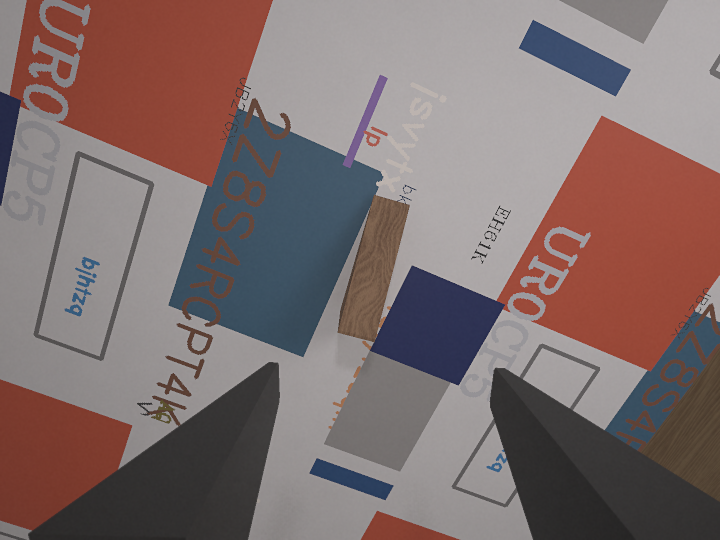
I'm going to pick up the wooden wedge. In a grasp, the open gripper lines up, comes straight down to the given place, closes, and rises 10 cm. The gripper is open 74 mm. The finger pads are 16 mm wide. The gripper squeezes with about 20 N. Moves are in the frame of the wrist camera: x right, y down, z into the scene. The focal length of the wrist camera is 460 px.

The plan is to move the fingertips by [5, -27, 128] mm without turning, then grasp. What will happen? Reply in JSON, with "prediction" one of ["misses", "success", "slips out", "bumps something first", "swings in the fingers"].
{"prediction": "success"}

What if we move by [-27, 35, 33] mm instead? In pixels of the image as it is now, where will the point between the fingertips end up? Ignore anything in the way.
[317, 447]

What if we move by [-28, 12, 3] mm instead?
[306, 413]

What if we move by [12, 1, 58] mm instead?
[403, 355]

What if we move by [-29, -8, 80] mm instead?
[321, 329]

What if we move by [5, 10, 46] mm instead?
[392, 380]

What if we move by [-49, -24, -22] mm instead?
[225, 322]

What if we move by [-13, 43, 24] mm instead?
[350, 475]

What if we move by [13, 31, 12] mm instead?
[418, 458]
